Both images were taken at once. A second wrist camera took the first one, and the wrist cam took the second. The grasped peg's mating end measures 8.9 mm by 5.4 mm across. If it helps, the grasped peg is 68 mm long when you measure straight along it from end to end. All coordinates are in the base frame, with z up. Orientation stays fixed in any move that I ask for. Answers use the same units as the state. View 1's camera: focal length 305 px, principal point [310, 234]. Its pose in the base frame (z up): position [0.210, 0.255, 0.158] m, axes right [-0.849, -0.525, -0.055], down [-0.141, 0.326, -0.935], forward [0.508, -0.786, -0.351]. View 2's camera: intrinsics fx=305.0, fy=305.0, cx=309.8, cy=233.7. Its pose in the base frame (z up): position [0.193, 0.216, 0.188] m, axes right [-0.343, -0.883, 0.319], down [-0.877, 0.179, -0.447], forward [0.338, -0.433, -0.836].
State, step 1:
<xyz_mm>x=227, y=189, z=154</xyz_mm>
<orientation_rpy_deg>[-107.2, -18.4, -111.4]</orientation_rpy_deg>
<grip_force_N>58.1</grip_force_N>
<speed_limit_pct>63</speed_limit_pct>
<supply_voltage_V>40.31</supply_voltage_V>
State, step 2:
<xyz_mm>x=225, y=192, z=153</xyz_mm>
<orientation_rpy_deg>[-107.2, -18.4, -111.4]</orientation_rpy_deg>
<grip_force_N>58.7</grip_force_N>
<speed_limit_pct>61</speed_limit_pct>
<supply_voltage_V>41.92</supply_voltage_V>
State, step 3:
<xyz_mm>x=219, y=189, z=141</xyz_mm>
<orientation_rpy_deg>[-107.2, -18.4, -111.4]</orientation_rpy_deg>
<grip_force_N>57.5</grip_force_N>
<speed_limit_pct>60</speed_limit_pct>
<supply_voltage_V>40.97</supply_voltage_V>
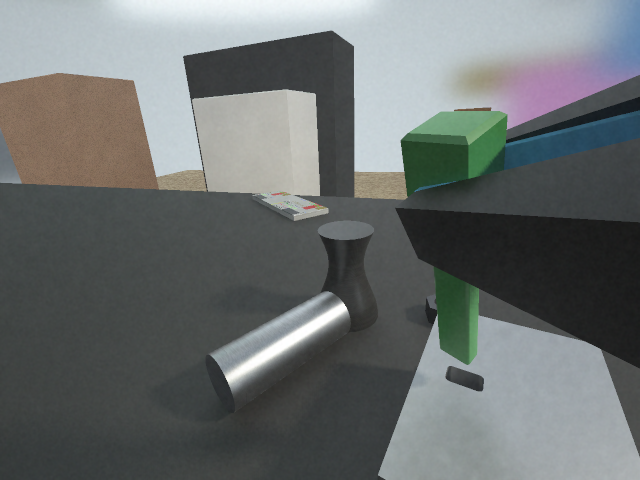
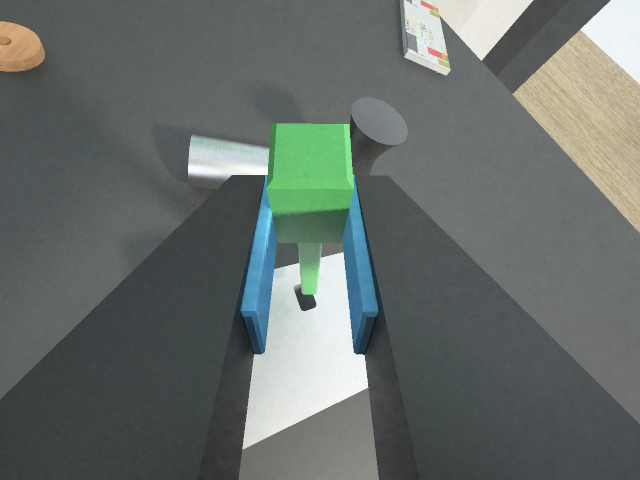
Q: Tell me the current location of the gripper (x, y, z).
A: x=219, y=189, z=141

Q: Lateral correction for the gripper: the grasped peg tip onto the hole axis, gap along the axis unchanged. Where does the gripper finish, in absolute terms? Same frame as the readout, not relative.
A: x=216, y=189, z=141
